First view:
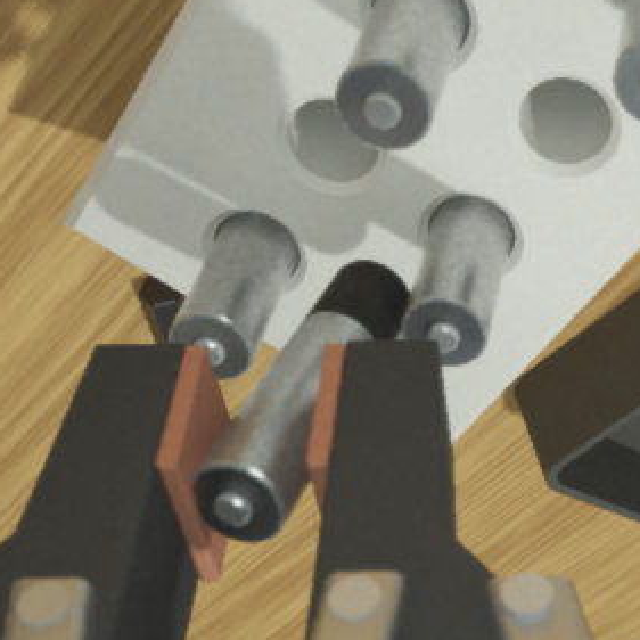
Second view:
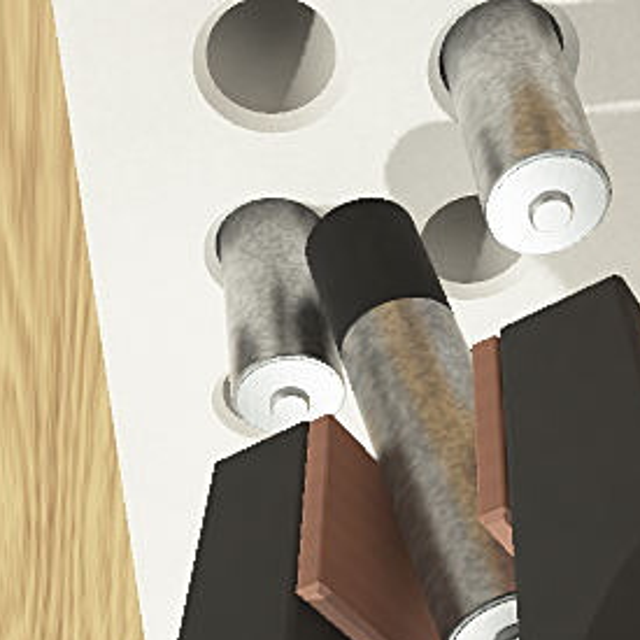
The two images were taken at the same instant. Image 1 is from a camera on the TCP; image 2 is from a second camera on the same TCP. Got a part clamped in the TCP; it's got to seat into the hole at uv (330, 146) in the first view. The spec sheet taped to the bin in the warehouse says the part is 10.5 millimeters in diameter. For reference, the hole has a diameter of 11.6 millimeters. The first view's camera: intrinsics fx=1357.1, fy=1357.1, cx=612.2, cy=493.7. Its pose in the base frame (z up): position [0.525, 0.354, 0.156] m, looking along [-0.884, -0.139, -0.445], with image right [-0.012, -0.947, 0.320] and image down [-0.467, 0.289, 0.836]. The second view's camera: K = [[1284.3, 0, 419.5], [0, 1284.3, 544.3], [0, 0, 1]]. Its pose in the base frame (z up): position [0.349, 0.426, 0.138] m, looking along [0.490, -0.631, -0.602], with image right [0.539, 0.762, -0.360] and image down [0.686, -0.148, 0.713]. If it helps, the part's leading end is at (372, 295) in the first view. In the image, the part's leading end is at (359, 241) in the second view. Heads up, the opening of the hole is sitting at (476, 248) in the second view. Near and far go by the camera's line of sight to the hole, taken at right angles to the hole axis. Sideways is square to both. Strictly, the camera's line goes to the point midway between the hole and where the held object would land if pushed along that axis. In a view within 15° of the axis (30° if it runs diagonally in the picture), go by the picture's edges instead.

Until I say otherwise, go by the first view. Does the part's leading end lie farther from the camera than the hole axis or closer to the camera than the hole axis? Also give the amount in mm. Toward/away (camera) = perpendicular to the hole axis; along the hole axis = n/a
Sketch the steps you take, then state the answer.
The first view: tip at (372, 295), hole at (330, 146)
The second view: tip at (359, 241), hole at (476, 248)
Let g be the gap along the axis, d the offset away from the first view's camera, and s the offset to the right in the first view
s ≈ 11.4 mm
In the first view it looks 14.5 mm out along the axis: 0.55 g + 0.84 d - 0.05 s = 14.5
In the second view it looks -3.4 mm out along the axis: 0.65 g - 0.75 d - 0.08 s = -3.4
Solving: g = 9.6 mm, d = 11.6 mm
=> 11.6 mm farther
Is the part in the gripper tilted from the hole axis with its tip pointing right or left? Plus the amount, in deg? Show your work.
Tip at (372, 295)
30 mm back along its center line: (286, 428)
If it were straight, that would be at (318, 453)
The difference has a component of 39.1 px left
At about 9.3 px/mm, that's 39.1 / 9.3 = 4.2 mm
Its rear end leans asin(4.2 / 30) = 8° that way, so its tip points right
=> 8° right
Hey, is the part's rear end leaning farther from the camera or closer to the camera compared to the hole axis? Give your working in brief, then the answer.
If it were straight, the part would be seen about 38° from end-on
It's seen about 35° from end-on
Its rear end leans 38 - 35 = 3° closer to the camera, so its tip points farther from the camera
=> closer
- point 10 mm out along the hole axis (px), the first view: (312, 188)
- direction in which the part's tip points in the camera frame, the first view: [0.18, -0.60, 0.78]
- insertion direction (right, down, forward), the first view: [0.08, -0.69, 0.72]
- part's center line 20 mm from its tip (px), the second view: (421, 397)
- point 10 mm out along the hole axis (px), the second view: (492, 313)
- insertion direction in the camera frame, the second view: [-0.14, -0.78, 0.60]
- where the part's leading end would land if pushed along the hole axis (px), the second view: (348, 176)
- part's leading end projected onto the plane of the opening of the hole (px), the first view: (387, 252)
